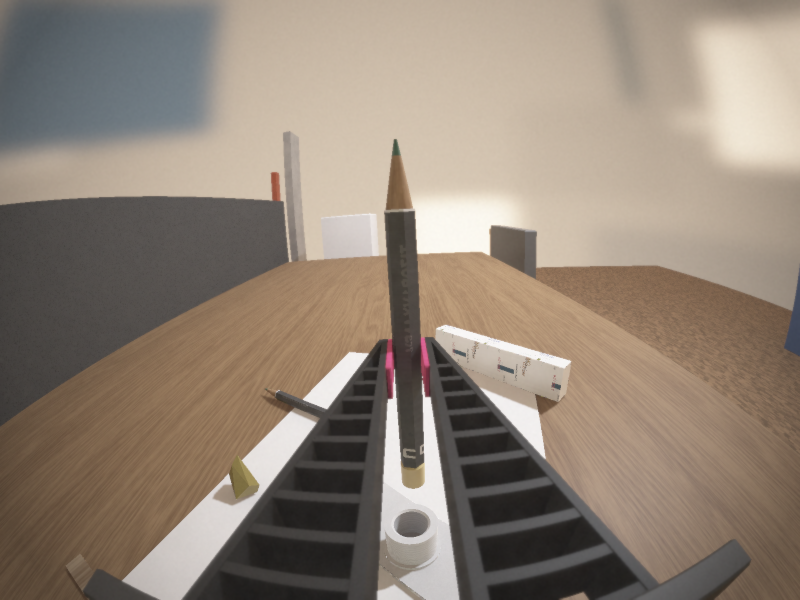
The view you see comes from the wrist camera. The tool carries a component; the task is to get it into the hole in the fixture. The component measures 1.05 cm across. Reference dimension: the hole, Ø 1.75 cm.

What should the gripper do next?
Shift the component 2.6 mm towards the camera. Then push it straight in.
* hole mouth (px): (410, 523)
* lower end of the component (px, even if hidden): (413, 482)
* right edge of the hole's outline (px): (428, 522)
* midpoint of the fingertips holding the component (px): (406, 352)
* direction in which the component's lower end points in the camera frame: [0.05, 0.96, 0.26]
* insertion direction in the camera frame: [0.05, 0.96, 0.26]
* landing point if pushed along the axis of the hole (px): (415, 519)
